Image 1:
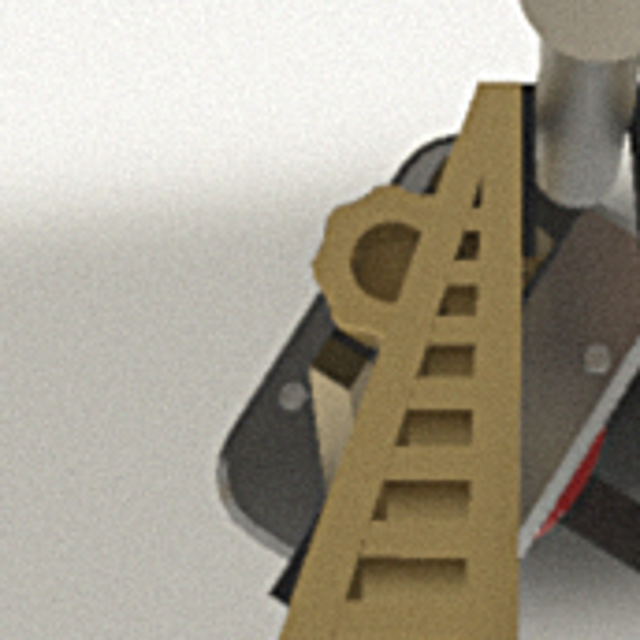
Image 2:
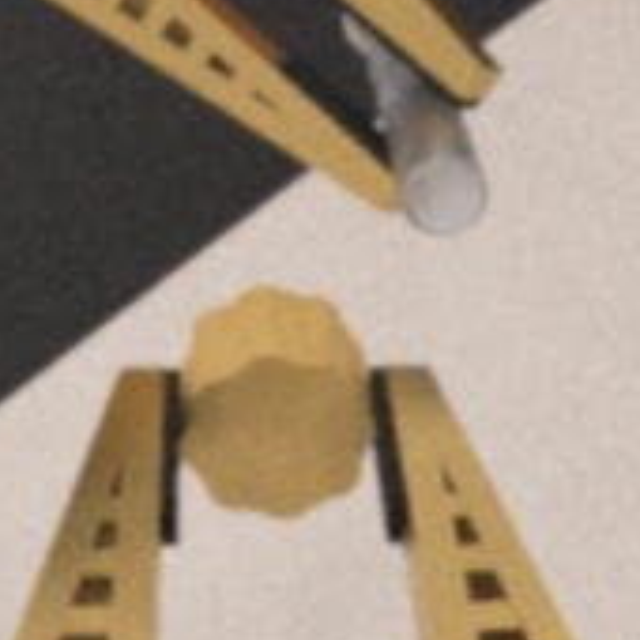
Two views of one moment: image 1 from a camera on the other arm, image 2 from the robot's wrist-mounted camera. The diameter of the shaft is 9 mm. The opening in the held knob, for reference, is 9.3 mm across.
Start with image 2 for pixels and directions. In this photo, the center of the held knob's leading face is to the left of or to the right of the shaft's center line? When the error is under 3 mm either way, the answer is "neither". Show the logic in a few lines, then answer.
Leading end at (272, 364), shaft at (445, 198)
Gap along the axis ≈ 10.2 mm
Pushed straight on, it lands at (269, 313)
Its miss has a component of 192.6 px left
Scale that way ≈ 9.81 px/mm
Offset = 192.6 / 9.81 = 19.6 mm
=> left
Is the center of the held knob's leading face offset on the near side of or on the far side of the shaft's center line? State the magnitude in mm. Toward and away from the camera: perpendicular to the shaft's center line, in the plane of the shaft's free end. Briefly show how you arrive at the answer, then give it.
Image 2: leading end at (272, 364), shaft at (445, 198)
Image 1: leading end at (391, 261), shaft at (576, 167)
Let g be the gap along the axis, d the offset away from image 2's camera, and s the offset to the right in image 2
s ≈ -19.6 mm
In image 2 it looks 10.9 mm out along the axis: 0.44 g + 0.89 d + 0.12 s = 10.9
In image 1 it looks 12.9 mm out along the axis: 0.25 g - 0.54 d - 0.8 s = 12.9
Solving: g = 10.2 mm, d = 9.9 mm
=> far side, 9.9 mm
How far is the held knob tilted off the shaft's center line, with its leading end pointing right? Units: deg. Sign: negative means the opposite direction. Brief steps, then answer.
Leading end at (272, 364)
10 mm back along its center line: (276, 418)
If it were straight, that would be at (275, 418)
The difference has a component of 0.5 px right
At about 10.7 px/mm, that's 0.5 / 10.7 = 0.0 mm
Its tail end leans asin(0.0 / 10) = 0° that way
=> 0
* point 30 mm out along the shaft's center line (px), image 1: (569, 227)
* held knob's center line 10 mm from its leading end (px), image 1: (398, 277)
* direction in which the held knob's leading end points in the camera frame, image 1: [0.00, -0.25, -0.97]
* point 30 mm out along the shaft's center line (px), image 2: (488, 350)
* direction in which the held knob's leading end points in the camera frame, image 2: [0.02, -0.56, 0.83]
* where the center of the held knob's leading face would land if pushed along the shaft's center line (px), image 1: (383, 243)
